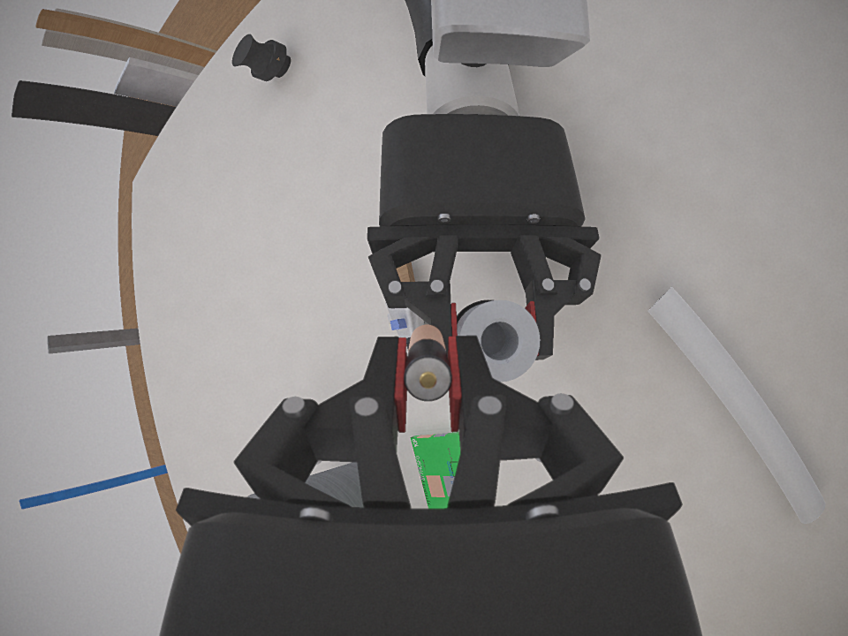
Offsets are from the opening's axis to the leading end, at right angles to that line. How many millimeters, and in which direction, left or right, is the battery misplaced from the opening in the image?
24.6 mm, left

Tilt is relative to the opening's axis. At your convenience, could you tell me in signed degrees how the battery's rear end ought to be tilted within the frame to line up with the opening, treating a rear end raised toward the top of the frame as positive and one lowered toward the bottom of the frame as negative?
+8°

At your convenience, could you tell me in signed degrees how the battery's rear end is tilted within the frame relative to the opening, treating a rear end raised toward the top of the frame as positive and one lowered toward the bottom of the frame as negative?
-8°

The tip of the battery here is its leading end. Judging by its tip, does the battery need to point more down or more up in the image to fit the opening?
down
